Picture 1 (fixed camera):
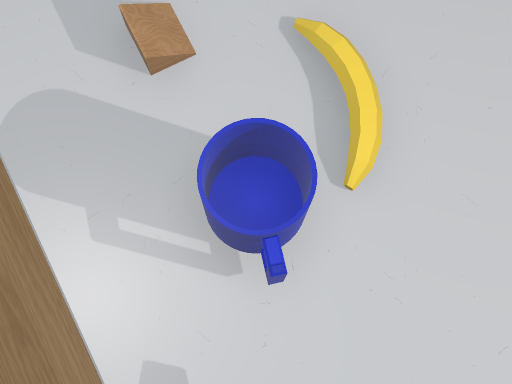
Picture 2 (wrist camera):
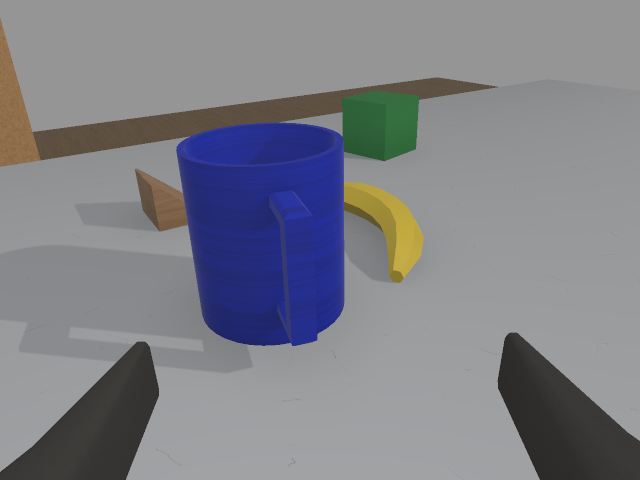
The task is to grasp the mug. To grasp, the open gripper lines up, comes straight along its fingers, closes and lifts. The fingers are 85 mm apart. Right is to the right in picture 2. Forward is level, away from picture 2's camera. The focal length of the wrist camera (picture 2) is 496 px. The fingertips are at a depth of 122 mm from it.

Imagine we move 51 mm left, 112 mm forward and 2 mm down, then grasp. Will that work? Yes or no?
No

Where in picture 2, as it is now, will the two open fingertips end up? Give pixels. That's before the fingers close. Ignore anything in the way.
(116, 206) and (305, 201)

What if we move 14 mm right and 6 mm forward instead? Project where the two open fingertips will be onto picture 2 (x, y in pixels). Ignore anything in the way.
(216, 351) and (550, 344)

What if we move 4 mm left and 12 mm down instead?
(147, 406) and (478, 398)

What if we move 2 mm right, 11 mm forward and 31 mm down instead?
(191, 425) and (482, 419)

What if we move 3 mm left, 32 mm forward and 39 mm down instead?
(192, 394) and (443, 389)

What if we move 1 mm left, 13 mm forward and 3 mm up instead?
(165, 325) and (483, 318)

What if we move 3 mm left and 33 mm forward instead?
(175, 296) and (455, 289)

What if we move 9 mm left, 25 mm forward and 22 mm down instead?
(160, 370) and (434, 364)
